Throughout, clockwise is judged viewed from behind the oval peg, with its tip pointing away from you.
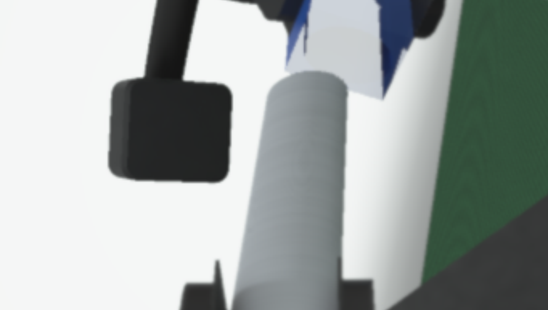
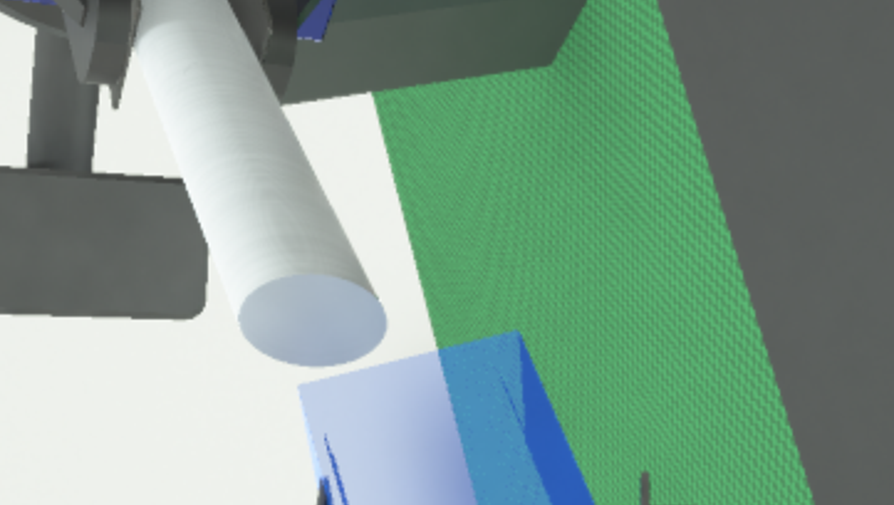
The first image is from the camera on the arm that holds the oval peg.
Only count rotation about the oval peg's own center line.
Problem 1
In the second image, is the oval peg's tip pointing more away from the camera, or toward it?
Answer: Toward

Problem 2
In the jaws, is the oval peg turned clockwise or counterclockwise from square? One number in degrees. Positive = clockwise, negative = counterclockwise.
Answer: -12
